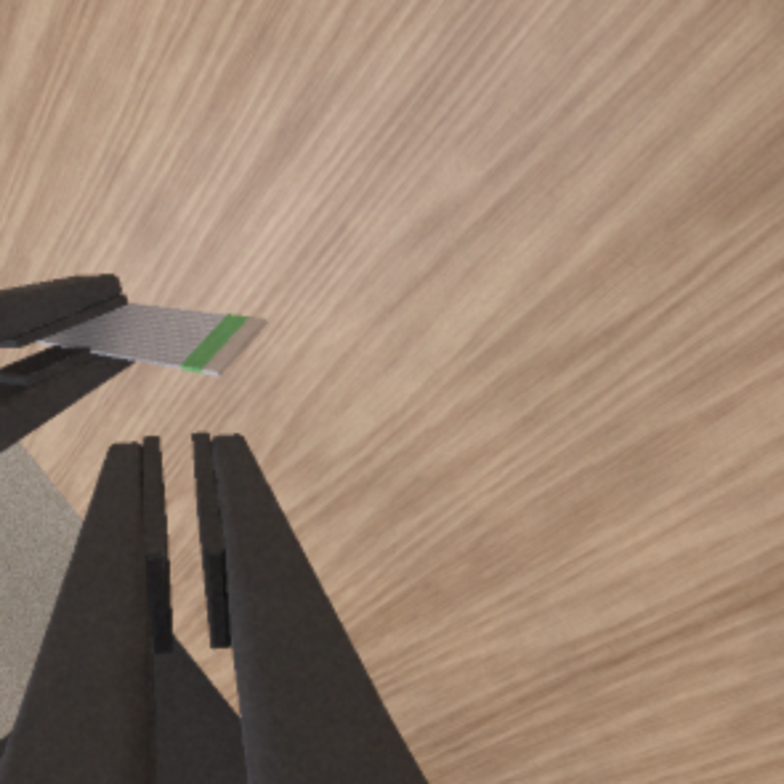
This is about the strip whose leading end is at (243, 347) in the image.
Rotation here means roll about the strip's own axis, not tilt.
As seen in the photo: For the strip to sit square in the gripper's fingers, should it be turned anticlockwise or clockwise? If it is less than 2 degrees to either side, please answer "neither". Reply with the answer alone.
clockwise
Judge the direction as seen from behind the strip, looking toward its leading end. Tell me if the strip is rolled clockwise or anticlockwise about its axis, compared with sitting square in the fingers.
clockwise
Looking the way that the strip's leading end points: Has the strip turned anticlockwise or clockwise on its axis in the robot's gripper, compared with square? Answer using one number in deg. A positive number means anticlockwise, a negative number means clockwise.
-23
